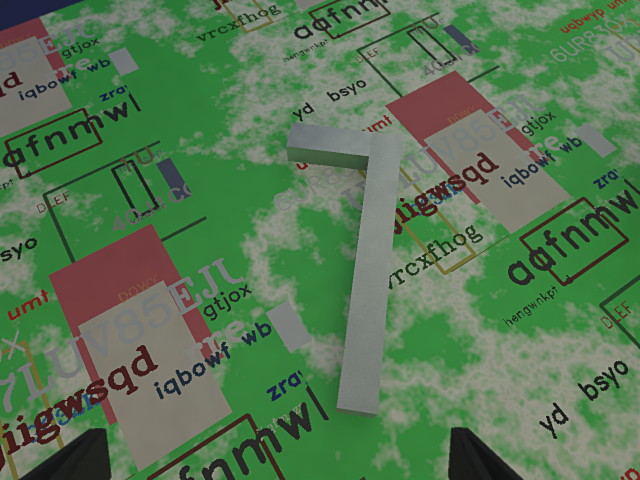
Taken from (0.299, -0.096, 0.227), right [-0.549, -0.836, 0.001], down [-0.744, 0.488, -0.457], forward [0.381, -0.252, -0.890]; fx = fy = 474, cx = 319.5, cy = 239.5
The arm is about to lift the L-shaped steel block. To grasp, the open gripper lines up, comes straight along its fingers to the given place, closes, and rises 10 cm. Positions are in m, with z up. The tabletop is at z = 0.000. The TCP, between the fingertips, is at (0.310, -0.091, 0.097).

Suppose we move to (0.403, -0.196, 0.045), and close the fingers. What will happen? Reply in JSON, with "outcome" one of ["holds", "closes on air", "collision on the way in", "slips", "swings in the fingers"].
{"outcome": "closes on air"}

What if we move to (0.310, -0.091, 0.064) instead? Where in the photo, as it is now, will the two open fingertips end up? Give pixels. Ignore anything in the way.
(151, 458) and (423, 458)

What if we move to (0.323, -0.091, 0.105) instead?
(78, 404) and (422, 403)
